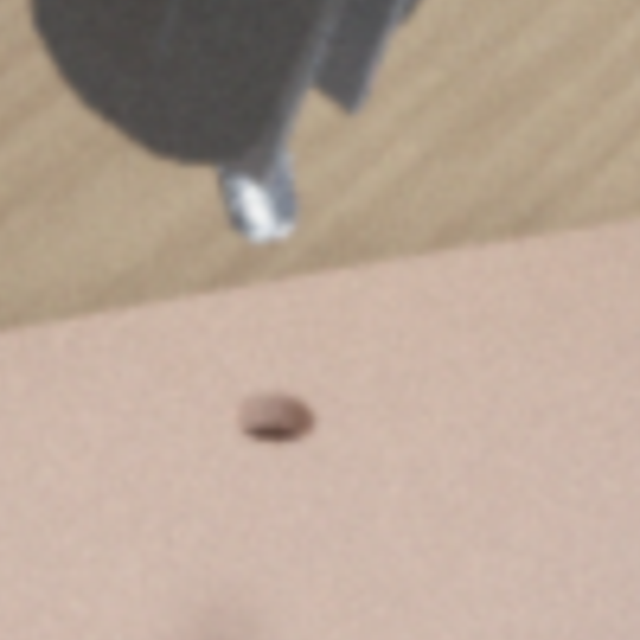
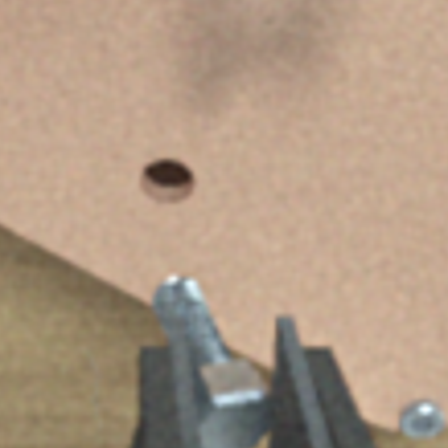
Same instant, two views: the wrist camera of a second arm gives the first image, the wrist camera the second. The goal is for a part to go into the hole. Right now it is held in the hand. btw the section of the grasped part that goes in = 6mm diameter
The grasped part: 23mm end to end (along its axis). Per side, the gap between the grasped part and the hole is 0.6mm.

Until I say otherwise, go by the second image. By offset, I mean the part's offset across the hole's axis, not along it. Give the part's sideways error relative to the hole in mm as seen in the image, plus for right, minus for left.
+2.6 mm
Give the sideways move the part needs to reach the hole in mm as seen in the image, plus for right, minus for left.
-2.6 mm
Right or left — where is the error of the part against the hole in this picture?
Right
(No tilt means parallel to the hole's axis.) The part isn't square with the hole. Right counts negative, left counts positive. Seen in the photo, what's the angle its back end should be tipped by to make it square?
20°
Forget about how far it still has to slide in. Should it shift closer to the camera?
Yes
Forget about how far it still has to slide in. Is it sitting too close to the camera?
No
